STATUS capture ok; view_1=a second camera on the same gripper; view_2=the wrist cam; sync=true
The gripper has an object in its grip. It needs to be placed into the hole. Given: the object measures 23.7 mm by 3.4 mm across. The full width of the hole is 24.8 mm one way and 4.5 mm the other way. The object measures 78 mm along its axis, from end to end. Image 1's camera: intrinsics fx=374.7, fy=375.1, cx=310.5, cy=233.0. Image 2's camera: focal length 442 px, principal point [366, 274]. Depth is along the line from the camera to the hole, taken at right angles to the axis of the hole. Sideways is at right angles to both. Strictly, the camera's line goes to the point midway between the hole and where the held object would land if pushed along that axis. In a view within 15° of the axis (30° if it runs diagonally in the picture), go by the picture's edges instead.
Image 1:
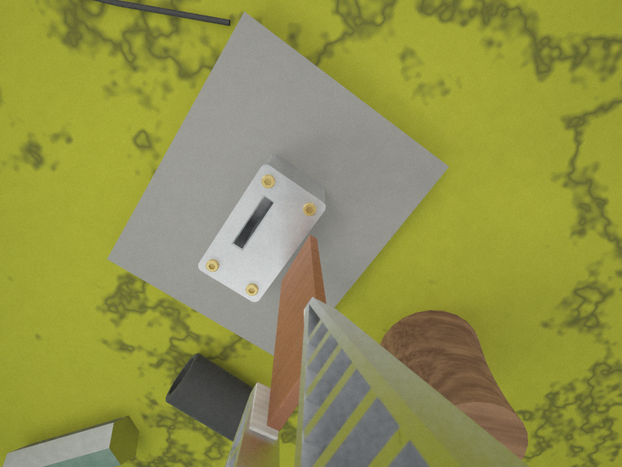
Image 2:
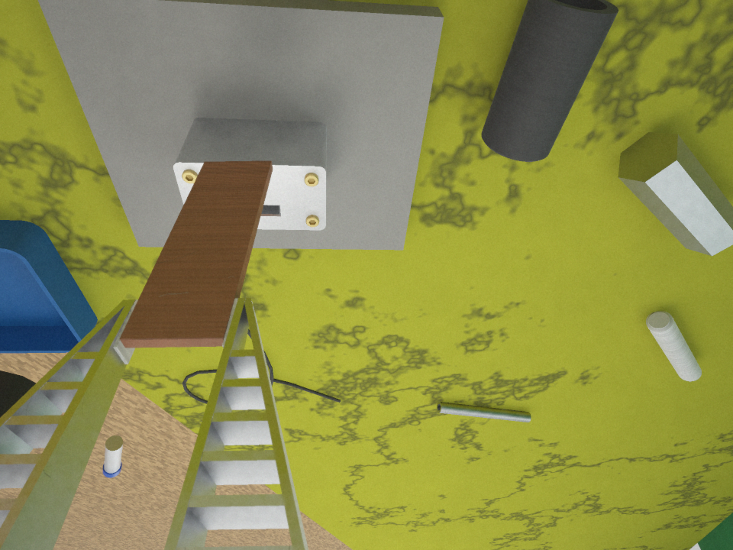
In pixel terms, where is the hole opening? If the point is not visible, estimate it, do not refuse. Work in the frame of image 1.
[252, 224]

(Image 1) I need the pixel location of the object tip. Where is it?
[298, 259]

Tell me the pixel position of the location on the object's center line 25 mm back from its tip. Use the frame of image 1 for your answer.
[298, 286]

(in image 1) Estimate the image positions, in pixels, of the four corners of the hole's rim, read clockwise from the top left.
[264, 197], [273, 203], [242, 249], [233, 243]

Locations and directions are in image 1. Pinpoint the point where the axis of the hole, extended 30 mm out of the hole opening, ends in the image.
[238, 250]

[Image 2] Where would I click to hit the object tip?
[239, 165]

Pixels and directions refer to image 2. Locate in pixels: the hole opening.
[247, 210]

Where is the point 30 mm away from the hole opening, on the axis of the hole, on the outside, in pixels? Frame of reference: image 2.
[236, 262]

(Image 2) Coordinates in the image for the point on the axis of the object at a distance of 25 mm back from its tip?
[223, 206]

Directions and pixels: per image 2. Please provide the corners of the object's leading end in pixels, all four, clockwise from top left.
[204, 161], [271, 160], [273, 168], [206, 169]

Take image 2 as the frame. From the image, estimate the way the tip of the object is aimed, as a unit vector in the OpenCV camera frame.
[-0.01, -0.70, 0.71]

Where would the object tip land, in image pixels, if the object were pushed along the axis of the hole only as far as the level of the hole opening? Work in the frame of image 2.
[240, 157]

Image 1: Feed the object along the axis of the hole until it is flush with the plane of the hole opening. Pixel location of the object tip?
[299, 255]

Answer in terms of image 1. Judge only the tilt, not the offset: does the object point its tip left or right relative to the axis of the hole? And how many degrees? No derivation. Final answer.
2° left

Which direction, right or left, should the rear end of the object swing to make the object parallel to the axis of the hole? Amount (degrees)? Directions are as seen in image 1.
2° left

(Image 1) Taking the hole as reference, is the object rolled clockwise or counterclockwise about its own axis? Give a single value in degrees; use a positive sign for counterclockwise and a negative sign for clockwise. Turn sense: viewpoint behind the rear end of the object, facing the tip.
+4

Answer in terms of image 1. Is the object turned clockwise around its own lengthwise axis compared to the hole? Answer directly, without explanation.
No

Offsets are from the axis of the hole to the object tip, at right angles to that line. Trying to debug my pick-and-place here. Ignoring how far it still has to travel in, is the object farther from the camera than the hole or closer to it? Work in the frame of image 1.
Farther

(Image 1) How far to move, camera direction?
8 mm toward the camera.

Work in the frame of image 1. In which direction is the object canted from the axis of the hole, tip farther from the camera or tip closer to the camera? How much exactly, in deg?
2° farther

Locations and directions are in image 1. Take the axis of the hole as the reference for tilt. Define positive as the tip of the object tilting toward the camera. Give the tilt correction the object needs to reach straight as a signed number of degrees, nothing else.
2

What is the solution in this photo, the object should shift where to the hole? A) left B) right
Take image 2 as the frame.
B

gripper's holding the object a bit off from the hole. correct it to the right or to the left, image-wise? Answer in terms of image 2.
to the right
